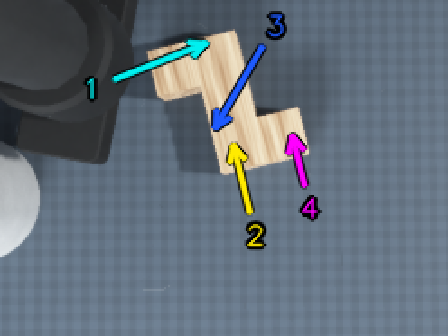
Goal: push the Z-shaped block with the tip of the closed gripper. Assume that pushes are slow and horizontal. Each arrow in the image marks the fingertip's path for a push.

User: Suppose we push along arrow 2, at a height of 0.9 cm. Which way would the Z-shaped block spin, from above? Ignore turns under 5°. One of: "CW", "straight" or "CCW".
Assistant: straight
